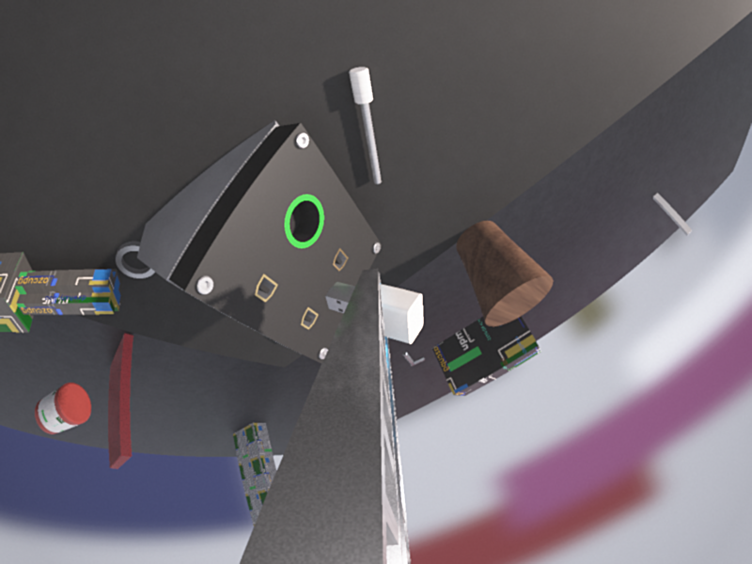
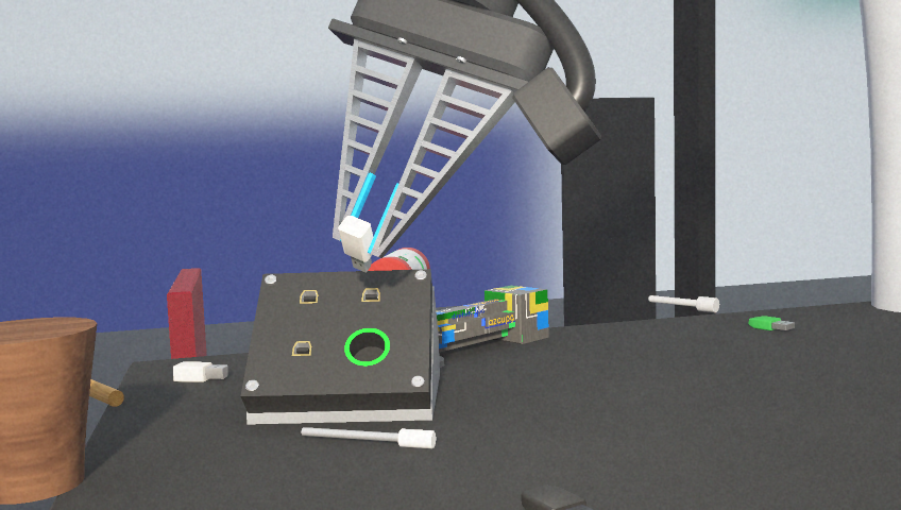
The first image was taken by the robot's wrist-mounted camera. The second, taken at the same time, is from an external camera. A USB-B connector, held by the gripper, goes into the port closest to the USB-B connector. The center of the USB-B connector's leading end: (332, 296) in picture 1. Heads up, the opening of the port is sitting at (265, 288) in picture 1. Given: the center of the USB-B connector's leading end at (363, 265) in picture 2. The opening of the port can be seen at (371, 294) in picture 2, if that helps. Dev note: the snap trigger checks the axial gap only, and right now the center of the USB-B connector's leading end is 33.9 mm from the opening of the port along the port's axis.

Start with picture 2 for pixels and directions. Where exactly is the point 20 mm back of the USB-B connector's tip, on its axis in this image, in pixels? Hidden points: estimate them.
(357, 241)
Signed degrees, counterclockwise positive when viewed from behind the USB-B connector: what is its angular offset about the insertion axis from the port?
-29
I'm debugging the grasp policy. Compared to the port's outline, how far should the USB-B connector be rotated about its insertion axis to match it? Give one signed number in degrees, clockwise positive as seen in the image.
-29°
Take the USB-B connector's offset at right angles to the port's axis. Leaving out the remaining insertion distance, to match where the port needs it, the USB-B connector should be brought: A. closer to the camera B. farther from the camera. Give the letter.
B
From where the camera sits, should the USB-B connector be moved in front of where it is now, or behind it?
behind
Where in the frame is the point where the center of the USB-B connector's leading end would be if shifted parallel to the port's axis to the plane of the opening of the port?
(371, 304)
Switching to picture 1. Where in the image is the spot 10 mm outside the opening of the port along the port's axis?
(280, 295)
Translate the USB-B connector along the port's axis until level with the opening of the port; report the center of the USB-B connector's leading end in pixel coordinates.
(272, 274)
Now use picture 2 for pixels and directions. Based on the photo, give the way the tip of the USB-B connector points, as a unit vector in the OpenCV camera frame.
[0.06, 0.60, 0.79]
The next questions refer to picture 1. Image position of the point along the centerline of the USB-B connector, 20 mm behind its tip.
(381, 310)
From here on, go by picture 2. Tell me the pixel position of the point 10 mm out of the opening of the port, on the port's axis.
(369, 283)
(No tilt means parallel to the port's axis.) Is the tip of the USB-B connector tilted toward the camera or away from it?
away
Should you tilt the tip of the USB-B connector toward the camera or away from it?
toward
